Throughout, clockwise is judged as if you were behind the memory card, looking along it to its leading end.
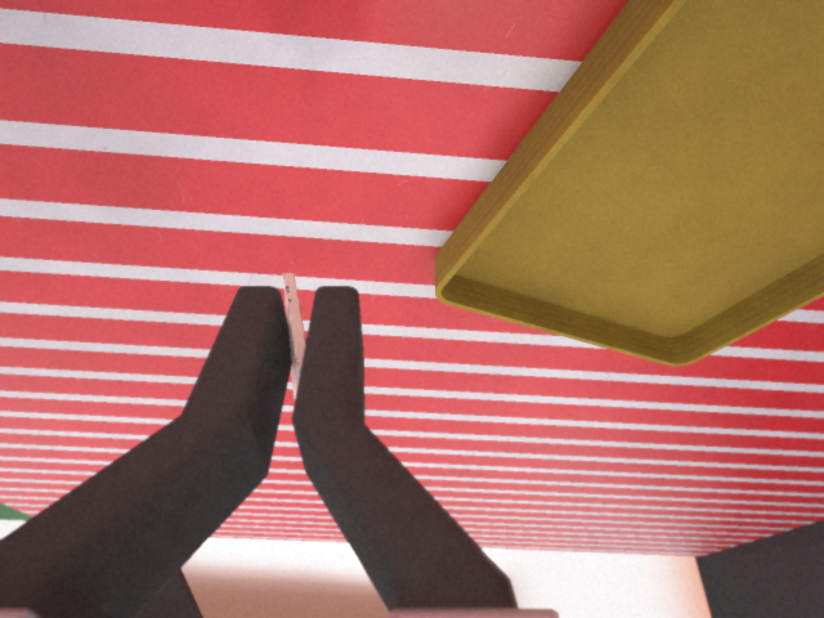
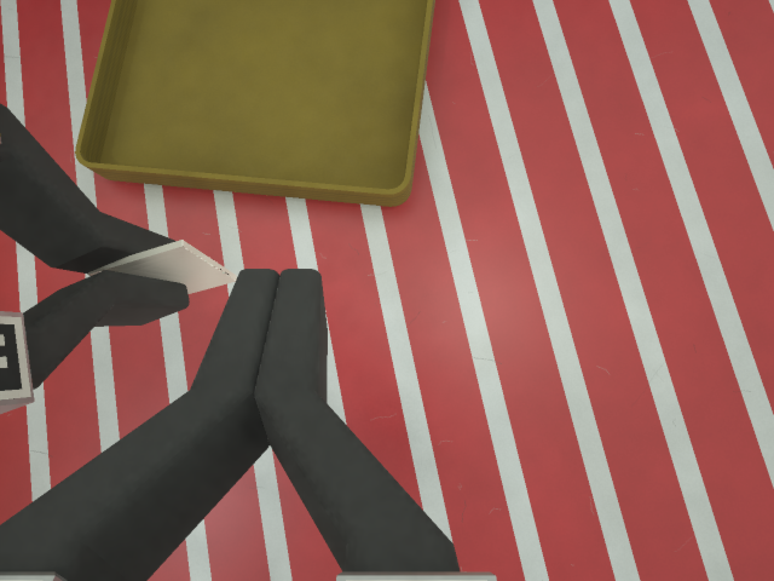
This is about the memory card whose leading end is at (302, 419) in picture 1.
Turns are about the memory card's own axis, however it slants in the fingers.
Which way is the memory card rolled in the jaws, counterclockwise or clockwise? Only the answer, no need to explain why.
Counterclockwise
